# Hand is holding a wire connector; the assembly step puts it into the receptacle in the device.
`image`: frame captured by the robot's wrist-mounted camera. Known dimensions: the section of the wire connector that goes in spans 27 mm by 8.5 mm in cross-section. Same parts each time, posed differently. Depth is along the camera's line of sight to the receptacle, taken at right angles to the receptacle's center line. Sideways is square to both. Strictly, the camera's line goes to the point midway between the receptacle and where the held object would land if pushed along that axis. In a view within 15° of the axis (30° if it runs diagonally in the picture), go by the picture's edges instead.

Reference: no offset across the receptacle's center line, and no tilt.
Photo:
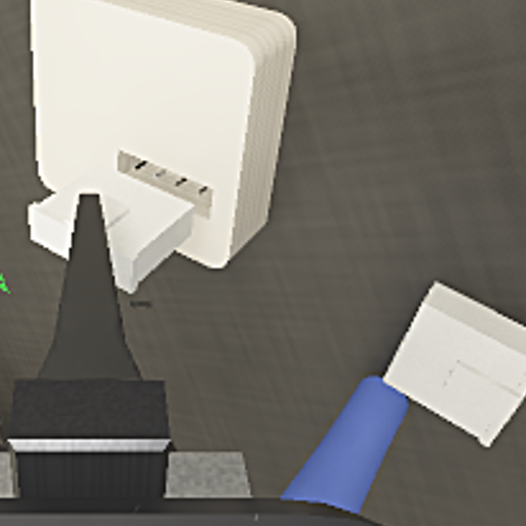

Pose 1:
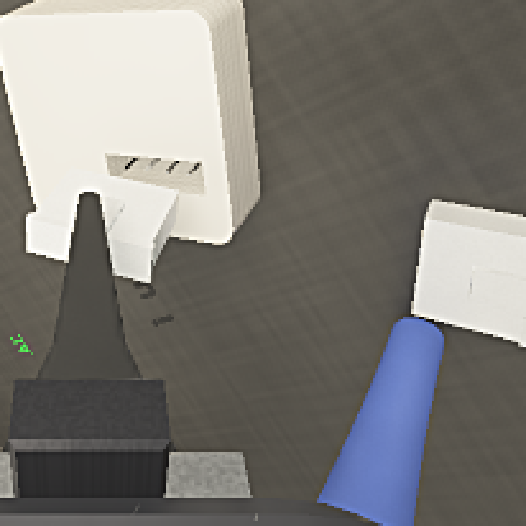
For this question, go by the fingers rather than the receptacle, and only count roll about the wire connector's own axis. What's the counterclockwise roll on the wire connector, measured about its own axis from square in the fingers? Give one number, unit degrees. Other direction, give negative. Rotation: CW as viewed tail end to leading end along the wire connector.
0

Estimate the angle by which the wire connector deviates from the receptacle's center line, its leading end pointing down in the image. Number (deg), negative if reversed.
-8

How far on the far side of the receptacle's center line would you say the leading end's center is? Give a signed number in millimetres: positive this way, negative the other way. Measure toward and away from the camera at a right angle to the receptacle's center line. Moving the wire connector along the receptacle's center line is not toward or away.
1.5

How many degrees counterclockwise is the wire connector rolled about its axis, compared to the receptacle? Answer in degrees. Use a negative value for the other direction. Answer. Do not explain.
-13

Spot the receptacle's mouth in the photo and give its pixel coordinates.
(153, 173)
